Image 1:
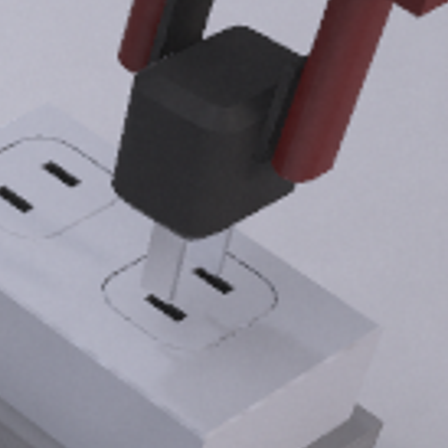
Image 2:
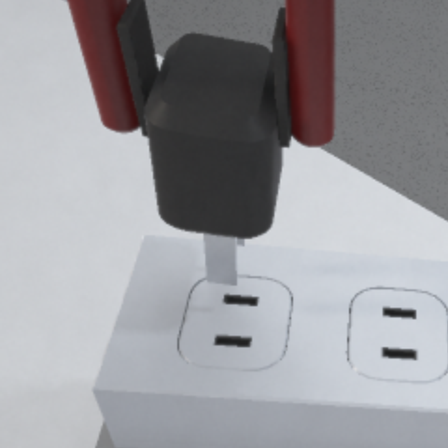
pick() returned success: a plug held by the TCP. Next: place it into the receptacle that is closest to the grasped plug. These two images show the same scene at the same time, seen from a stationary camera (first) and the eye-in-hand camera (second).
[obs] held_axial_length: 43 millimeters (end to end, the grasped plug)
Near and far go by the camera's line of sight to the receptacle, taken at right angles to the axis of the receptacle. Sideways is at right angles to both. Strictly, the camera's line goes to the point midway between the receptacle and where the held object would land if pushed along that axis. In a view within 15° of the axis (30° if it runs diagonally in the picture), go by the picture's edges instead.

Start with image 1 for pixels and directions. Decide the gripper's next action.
Swing the plug's top 3° right and 3° closer to the camera, pivoting on its lower end. Move the plug 2 mm right and 9 mm farther from the camera. Then push it straight in.
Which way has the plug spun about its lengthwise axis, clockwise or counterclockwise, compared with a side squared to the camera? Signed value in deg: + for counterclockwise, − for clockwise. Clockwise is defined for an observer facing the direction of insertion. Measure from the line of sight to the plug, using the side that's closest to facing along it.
-32
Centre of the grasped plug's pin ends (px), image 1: (180, 281)
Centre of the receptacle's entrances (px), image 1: (189, 293)
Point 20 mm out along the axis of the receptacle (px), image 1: (216, 204)
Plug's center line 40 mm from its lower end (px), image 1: (228, 82)
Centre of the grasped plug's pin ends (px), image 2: (227, 262)
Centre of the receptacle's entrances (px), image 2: (237, 320)
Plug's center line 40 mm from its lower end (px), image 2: (219, 91)
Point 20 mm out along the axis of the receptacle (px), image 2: (228, 250)
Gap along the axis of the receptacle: 9 mm
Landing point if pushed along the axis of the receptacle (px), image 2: (230, 292)
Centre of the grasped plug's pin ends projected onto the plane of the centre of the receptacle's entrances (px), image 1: (168, 320)
